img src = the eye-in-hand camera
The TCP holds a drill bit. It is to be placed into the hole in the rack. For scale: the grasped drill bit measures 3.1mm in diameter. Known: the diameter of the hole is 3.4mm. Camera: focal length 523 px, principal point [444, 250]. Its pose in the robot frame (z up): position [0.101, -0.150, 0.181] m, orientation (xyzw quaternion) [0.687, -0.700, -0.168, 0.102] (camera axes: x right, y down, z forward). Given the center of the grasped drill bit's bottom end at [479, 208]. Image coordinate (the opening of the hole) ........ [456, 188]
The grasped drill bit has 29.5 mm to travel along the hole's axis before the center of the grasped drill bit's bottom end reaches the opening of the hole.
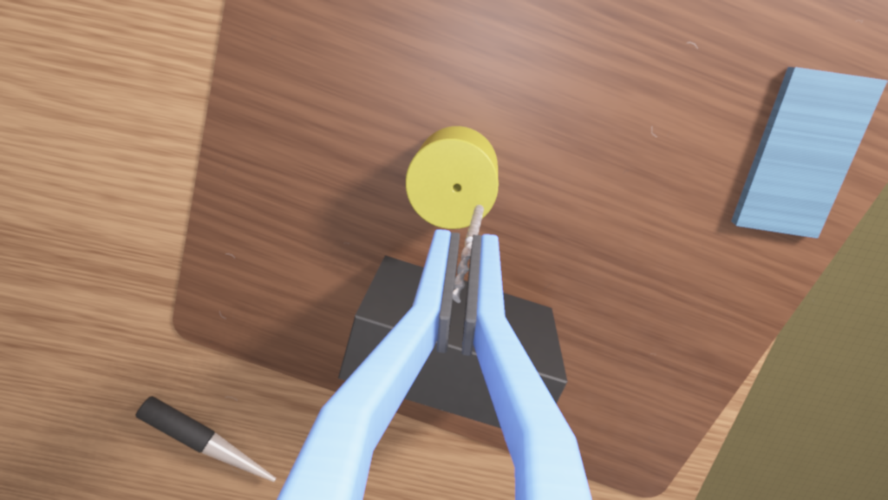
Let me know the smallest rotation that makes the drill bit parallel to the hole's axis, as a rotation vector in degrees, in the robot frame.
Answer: [5, 6, 0]

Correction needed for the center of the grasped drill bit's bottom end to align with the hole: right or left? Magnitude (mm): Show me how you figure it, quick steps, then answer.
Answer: Leading end at [479, 208], hole at [456, 188]
Gap along the axis ≈ 29.5 mm
Pushed straight in, it lands at [481, 185]
Its miss has a component of 23.3 px right
Scale that way ≈ 2.65 px/mm
Offset = 23.3 / 2.65 = 8.8 mm
So: 8.8 mm left

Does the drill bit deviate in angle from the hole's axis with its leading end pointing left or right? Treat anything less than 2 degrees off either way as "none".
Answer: right

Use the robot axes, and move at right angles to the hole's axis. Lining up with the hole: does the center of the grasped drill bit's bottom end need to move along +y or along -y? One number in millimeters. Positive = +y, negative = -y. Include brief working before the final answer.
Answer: Move right ≈ -8.8 mm, along [-0.18, -0.98, 0.00]
Move farther from the camera ≈ 2.7 mm, along [-0.98, 0.18, 0.00]
y: -8.8 × -0.98 + 2.7 × 0.18 = 9.1 mm
So: 9.1

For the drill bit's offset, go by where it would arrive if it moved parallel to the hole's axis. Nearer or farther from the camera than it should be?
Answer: nearer

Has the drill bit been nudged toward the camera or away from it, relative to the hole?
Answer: Toward it

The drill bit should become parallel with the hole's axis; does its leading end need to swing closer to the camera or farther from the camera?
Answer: farther

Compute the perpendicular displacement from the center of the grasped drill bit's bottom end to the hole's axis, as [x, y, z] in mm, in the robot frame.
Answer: [-1.1, 9.1, 0.0]
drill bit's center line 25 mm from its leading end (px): [469, 244]
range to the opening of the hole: 19.9 cm
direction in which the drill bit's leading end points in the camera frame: [0.16, -0.47, 0.87]
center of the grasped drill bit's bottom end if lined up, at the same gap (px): [451, 212]
